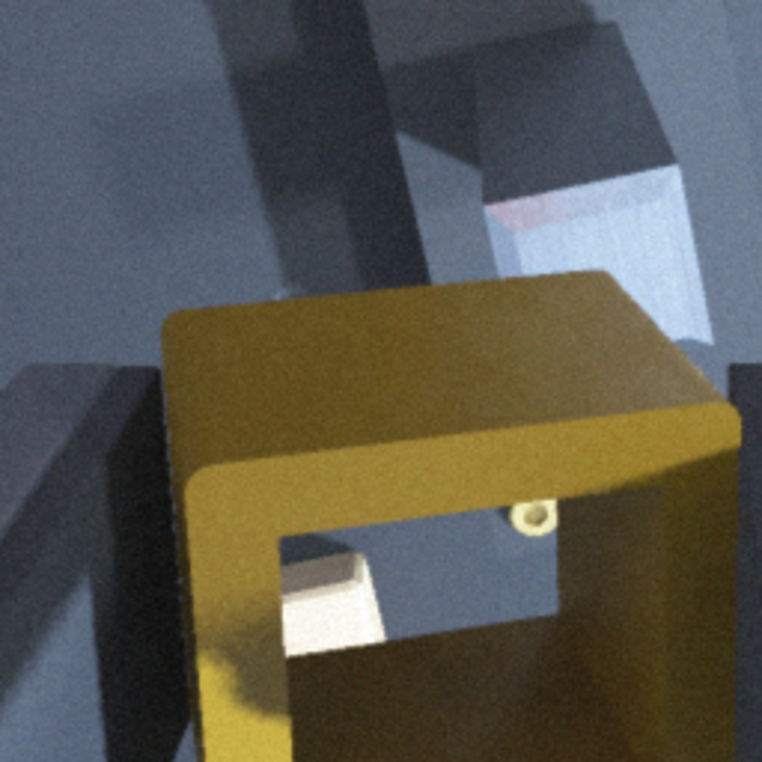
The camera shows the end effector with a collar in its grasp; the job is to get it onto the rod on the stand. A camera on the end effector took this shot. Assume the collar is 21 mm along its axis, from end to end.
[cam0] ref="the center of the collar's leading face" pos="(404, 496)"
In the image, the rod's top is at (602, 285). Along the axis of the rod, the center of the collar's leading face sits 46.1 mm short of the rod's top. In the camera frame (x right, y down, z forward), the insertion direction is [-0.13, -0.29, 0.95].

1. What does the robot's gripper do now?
Tilt the collar's rear end 11° to the left, pivoting on its leading end. Turn it 11° anticlockwise, as seen from its rear end. Move the collar 14 mm to the right and 6 mm away from the viewer. Then guide it straight on.
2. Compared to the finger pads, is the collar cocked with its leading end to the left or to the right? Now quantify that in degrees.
left, 16°
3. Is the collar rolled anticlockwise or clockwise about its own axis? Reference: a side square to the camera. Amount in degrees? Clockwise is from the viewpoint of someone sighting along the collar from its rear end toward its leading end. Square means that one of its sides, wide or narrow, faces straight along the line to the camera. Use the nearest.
clockwise, 18°
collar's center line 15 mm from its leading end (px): (458, 624)
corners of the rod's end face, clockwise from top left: (514, 232), (661, 200), (688, 337), (545, 368)
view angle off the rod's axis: 20°
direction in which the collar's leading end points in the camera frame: [-0.31, -0.26, 0.91]
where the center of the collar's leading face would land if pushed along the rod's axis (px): (415, 236)
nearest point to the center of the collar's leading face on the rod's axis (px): (668, 558)
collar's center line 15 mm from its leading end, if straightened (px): (397, 637)
